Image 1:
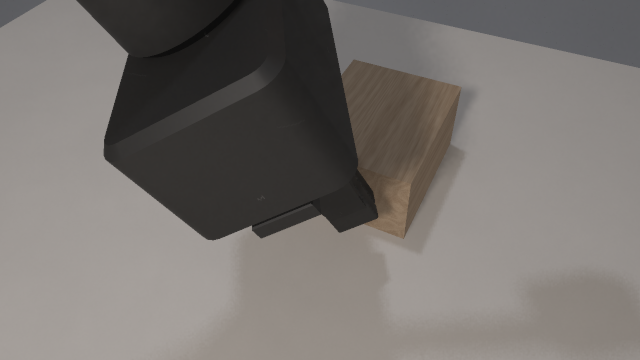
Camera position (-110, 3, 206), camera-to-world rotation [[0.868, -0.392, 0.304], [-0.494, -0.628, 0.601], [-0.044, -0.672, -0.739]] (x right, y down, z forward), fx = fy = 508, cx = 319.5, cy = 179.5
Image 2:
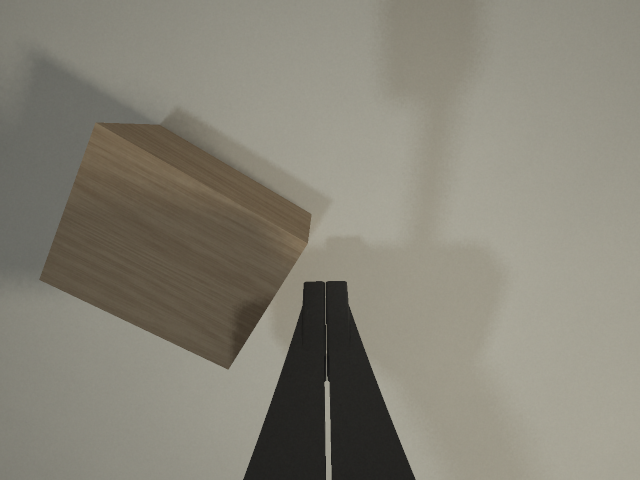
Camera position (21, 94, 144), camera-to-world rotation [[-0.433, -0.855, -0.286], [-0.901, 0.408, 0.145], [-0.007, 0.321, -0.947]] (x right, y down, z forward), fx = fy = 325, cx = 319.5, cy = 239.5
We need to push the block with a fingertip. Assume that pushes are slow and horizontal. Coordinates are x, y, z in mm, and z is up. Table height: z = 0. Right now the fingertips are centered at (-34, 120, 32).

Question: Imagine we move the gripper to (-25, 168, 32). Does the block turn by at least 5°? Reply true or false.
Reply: true

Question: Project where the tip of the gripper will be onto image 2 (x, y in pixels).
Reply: (207, 324)

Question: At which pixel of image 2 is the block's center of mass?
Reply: (192, 242)

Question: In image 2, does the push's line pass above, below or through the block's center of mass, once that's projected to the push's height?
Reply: Below it
